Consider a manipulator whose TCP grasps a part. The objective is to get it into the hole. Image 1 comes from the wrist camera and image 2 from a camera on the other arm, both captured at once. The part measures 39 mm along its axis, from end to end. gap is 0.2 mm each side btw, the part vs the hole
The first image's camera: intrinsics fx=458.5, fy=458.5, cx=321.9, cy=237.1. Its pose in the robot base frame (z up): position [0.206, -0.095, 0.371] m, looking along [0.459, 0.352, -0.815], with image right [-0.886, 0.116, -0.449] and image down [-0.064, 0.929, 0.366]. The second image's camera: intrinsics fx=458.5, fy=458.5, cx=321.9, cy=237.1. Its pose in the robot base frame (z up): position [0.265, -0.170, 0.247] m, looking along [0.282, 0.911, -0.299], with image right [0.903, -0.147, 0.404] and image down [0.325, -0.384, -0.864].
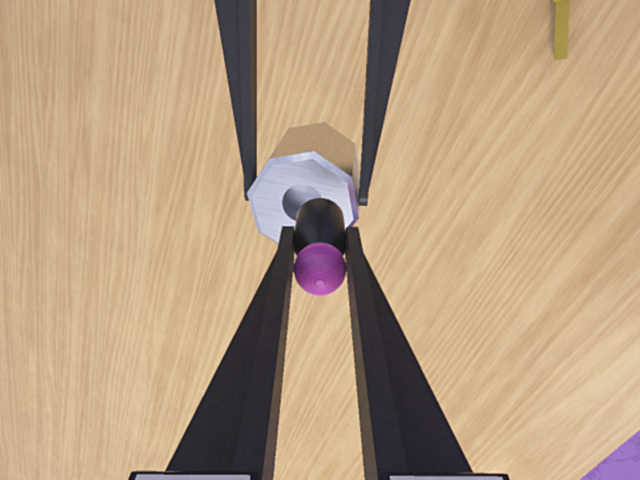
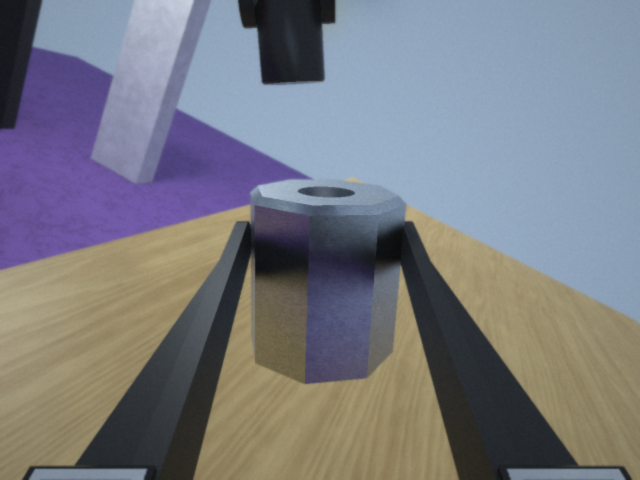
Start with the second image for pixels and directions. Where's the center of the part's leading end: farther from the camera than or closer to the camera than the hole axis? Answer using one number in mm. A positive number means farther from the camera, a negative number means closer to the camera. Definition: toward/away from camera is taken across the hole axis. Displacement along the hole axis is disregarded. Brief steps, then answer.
The second image: leading end at (293, 83), hole at (326, 191)
The first image: leading end at (320, 219), hole at (302, 203)
Let g be the gap along the axis, d the offset away from the second image's camera, and s the offset to the right in the second image
s ≈ -9.8 mm
In the second image it looks 27.3 mm out along the axis: 0.98 g + 0.19 d + 0.01 s = 27.3
In the first image it looks 3.2 mm out along the axis: 0.41 g + 0.87 d + 0.27 s = 3.2
Solving: g = 29.3 mm, d = -7.1 mm
Final answer: -7.1
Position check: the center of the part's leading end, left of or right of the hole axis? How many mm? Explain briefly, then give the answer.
Leading end at (293, 83), hole at (326, 191)
Gap along the axis ≈ 29.2 mm
Pushed straight in, it lands at (291, 195)
Its miss has a component of 34.7 px left
Scale that way ≈ 3.55 px/mm
Offset = 34.7 / 3.55 = 9.8 mm
Final answer: 9.8 mm left
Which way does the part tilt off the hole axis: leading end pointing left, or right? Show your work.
Leading end at (293, 83)
10 mm back along its center line: (290, 41)
If it were straight, that would be at (294, 41)
The difference has a component of 3.7 px left
At about 4.01 px/mm, that's 3.7 / 4.01 = 0.9 mm
Its rear end leans asin(0.9 / 10) = 5° that way, so its leading end points right
Final answer: Right
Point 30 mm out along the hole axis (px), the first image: (291, 238)
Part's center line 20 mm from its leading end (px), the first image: (320, 248)
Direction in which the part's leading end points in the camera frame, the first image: [0.00, -0.46, 0.89]
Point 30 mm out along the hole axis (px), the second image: (330, 82)
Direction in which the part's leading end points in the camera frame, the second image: [0.05, 0.96, 0.28]
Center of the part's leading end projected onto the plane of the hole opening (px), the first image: (327, 187)
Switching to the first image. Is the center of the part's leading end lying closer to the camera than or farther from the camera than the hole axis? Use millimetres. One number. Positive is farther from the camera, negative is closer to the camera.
-9.4
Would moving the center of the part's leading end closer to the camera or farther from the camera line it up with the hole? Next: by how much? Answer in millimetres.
9.4 mm farther
